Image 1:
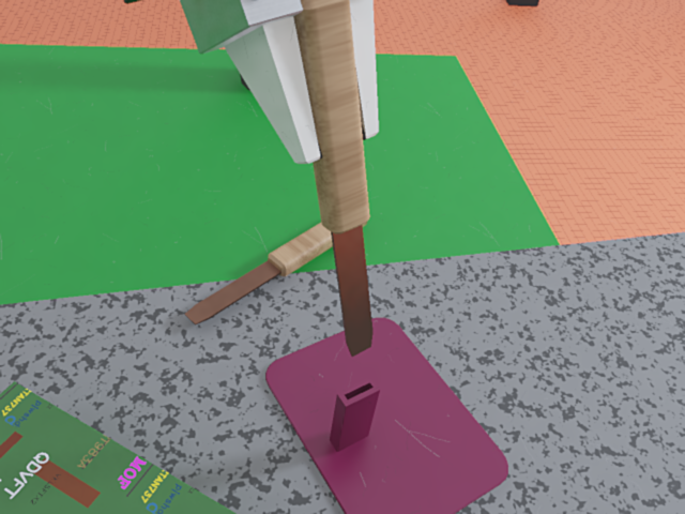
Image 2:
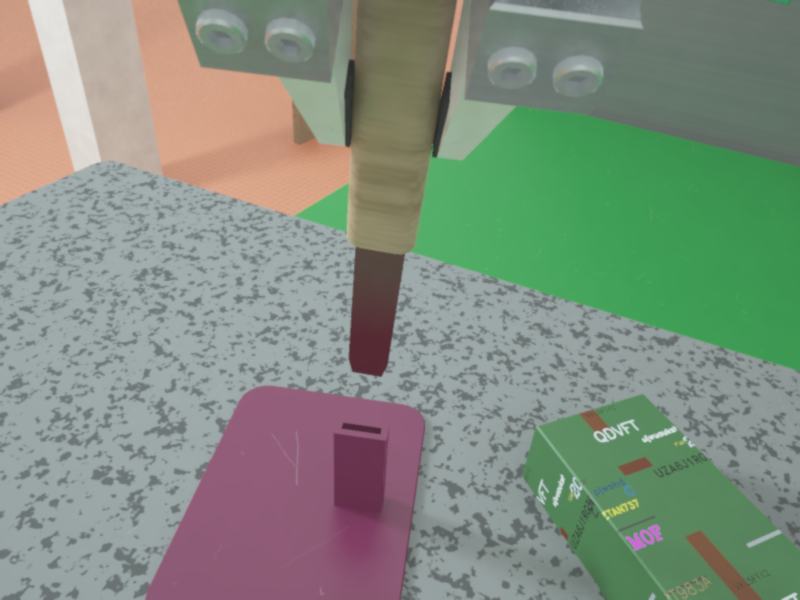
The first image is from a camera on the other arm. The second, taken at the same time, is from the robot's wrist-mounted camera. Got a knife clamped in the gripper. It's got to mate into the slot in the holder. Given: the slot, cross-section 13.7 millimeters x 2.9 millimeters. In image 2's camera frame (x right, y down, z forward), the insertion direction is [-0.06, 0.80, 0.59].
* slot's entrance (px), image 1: (358, 391)
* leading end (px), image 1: (361, 351)
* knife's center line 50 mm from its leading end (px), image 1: (349, 251)
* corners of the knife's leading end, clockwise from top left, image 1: (351, 356), (370, 345), (371, 346), (352, 357)
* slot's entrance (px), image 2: (361, 428)
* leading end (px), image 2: (366, 373)
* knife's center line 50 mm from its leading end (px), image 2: (378, 270)
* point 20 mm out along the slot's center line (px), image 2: (362, 386)
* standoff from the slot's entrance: 28.0 mm
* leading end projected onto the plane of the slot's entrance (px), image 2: (364, 433)
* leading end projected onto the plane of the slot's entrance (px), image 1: (353, 389)

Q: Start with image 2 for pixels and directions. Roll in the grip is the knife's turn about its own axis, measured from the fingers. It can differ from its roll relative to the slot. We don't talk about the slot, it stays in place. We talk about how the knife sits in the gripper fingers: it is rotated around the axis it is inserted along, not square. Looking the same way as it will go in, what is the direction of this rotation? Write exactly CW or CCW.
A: CW

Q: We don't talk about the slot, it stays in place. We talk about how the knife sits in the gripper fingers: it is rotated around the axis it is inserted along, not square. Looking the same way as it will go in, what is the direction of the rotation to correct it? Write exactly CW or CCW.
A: CCW

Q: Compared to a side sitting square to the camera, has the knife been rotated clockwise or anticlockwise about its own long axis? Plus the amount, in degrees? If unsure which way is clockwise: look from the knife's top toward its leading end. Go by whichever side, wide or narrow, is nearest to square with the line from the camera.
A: clockwise, 5°

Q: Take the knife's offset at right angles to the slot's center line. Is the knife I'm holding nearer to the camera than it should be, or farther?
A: It's nearer than it should be.

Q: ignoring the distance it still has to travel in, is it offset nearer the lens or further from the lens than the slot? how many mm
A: nearer the lens, 2.1 mm

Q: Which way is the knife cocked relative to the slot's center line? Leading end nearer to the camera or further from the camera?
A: further

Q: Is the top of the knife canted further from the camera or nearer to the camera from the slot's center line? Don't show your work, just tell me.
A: nearer

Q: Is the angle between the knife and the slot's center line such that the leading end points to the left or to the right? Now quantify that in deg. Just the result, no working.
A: left, 2°

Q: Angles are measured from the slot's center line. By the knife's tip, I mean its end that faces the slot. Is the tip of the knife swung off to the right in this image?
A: No.

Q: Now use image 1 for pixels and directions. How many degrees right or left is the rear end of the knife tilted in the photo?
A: 13° left.

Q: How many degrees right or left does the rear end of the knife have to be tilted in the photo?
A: 13° right.

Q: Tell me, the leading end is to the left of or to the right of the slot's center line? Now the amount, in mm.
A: left, 2.4 mm

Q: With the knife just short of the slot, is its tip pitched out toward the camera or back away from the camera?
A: Out toward the camera
